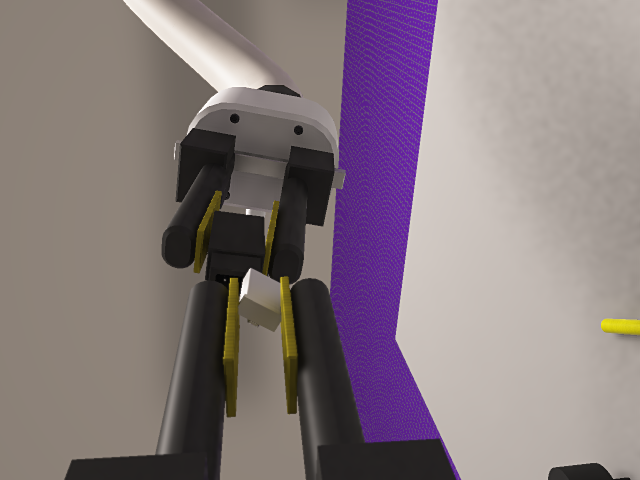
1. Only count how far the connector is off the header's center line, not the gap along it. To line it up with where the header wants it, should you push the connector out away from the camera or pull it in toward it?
Push out
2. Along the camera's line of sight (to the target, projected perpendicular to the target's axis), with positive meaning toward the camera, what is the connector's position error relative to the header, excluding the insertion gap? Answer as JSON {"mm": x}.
{"mm": 1.8}
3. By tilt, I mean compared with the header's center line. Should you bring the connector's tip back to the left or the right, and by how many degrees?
The left, 3°
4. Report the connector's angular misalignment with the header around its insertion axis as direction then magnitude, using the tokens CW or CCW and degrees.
CW 22
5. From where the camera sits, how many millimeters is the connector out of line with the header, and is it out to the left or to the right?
9.5 mm, to the right
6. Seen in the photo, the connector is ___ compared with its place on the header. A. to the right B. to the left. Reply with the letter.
A
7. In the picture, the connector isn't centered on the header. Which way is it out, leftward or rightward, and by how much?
Rightward, 9.5 mm
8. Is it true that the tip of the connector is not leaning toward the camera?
Yes
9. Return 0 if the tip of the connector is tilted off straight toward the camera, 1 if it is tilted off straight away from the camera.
1
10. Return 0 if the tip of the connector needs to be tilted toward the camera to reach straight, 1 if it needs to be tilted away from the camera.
0
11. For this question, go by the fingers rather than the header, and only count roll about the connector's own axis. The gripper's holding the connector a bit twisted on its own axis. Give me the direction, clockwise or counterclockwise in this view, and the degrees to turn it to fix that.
Counterclockwise, 30°
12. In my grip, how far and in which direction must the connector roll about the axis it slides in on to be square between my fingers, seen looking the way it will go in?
30° counterclockwise
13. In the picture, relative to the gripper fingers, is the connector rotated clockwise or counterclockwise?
It's rotated clockwise.
